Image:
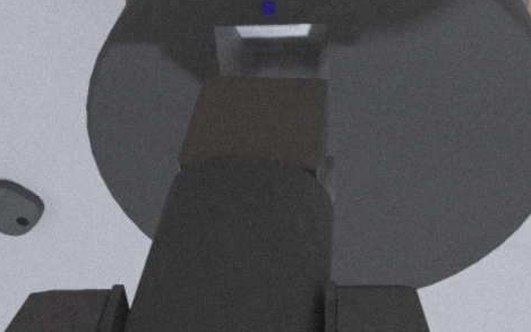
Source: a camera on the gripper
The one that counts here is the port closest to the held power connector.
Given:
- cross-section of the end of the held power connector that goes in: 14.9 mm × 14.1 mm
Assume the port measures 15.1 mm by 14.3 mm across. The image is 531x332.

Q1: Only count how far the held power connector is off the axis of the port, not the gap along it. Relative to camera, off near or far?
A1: Far

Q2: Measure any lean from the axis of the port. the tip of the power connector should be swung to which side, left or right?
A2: left

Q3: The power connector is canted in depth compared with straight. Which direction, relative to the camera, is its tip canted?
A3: Toward the camera

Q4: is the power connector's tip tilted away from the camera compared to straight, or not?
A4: no

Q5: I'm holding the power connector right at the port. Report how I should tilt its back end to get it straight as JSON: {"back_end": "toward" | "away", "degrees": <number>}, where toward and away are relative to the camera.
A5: {"back_end": "toward", "degrees": 6.4}

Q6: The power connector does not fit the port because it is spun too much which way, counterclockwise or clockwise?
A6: clockwise

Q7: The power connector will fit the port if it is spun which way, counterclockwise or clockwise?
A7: counterclockwise

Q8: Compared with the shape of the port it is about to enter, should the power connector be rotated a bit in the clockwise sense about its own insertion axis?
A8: No
